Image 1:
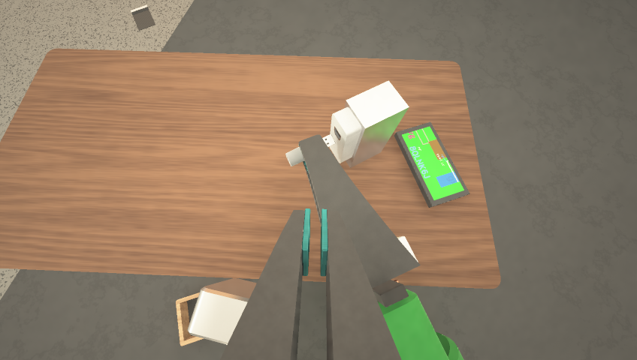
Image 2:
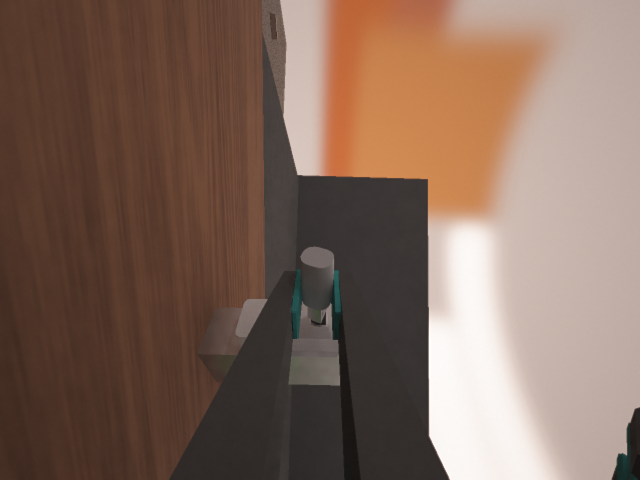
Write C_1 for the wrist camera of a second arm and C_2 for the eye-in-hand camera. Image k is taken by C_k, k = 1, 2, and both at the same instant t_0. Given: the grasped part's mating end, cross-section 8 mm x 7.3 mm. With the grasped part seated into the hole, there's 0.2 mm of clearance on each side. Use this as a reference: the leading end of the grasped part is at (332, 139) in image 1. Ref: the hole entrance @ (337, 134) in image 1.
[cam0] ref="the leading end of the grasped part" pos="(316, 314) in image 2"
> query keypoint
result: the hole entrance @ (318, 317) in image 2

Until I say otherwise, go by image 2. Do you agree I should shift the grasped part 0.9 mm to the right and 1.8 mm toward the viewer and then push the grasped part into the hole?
Not yet. That move goes the wrong way. Twist the grasped part 21° anticlockwise, as seen from its tail end. Move the grasped part 0.9 mm to the right and 1.8 mm away from the viewer. Then guide it straight in.
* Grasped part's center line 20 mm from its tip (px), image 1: (310, 149)
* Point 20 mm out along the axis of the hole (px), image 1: (315, 144)
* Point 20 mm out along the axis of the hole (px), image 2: (319, 293)
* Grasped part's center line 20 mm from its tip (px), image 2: (317, 288)
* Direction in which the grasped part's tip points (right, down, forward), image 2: [-0.02, 0.77, 0.63]
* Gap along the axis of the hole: 5.5 mm
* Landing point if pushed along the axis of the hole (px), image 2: (316, 320)
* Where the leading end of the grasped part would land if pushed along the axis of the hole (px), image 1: (338, 136)
